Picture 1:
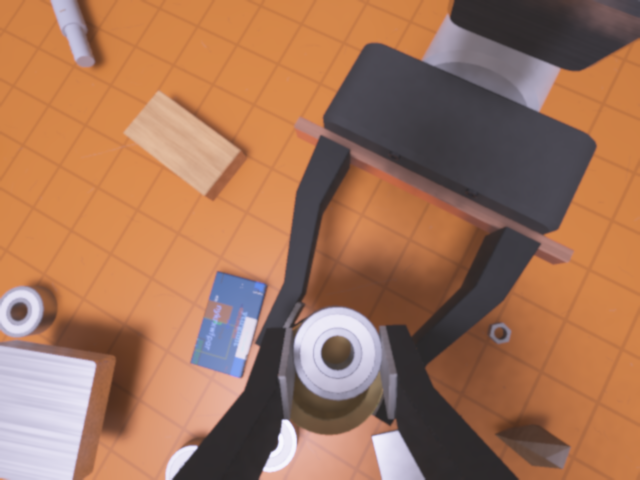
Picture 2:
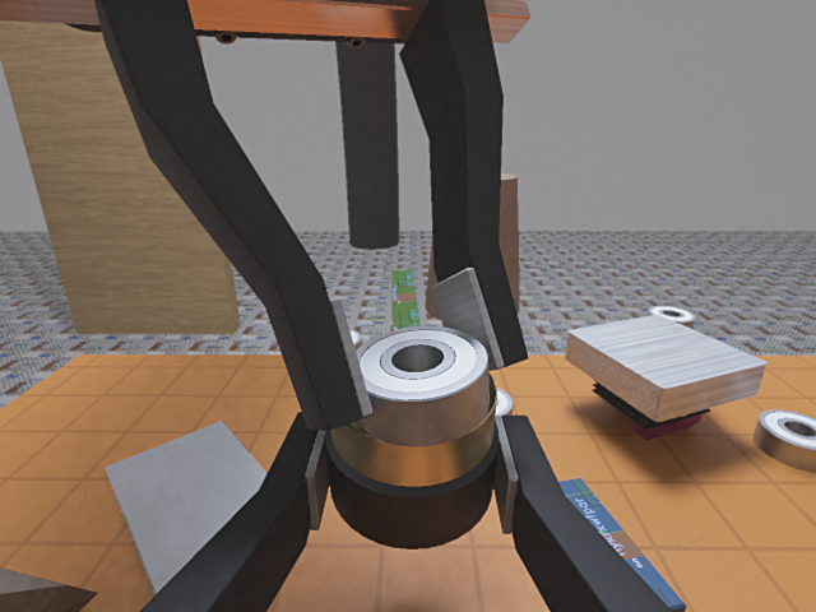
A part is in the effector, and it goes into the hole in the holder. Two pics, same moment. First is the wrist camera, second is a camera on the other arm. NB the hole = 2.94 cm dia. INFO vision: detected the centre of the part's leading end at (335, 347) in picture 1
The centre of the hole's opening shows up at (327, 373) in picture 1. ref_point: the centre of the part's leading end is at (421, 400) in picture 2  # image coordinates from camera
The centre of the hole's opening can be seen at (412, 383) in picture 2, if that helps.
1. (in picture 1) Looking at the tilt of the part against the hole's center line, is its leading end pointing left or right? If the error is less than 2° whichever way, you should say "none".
Left

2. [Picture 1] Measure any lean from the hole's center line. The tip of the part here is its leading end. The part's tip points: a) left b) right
a

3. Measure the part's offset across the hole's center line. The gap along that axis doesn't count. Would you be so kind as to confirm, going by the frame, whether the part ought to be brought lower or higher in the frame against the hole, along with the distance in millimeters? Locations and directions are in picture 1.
Lower, 8.9 mm

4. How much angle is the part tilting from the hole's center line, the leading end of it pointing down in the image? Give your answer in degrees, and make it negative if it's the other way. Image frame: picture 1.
-4

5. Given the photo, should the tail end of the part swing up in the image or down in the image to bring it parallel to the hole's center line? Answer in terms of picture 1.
Up
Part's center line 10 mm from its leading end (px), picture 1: (337, 352)
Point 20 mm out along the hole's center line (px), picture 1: (326, 383)
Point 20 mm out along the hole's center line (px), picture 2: (413, 307)
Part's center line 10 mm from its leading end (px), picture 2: (417, 360)
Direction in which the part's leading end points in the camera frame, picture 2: [0.09, 0.91, 0.40]
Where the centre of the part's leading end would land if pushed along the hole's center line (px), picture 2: (421, 408)
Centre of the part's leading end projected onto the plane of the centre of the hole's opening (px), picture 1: (335, 347)

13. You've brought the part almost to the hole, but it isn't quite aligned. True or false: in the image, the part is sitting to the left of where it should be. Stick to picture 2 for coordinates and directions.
False

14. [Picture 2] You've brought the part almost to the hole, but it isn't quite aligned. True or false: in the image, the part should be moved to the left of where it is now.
True
